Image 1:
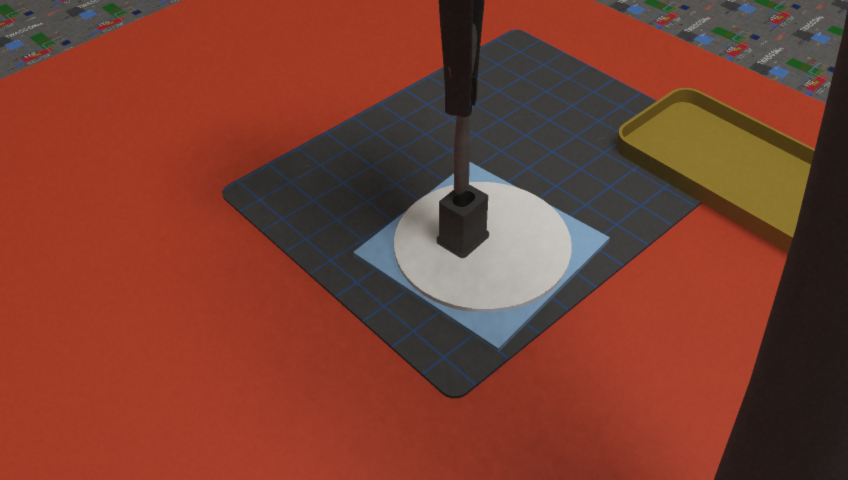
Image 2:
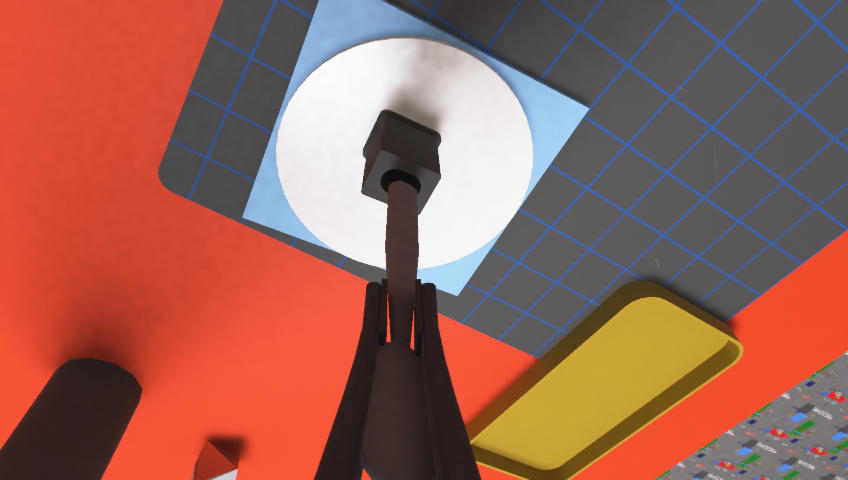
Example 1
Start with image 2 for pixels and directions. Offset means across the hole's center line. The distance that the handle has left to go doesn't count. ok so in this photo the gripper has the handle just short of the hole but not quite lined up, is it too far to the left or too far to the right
too far to the right
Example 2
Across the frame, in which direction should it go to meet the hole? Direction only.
left
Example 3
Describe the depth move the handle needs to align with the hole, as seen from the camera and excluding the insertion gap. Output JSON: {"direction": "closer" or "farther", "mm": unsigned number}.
{"direction": "farther", "mm": 2.1}
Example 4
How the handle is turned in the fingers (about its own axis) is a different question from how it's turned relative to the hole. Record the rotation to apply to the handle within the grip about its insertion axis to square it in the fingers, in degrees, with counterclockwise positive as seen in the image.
+24°
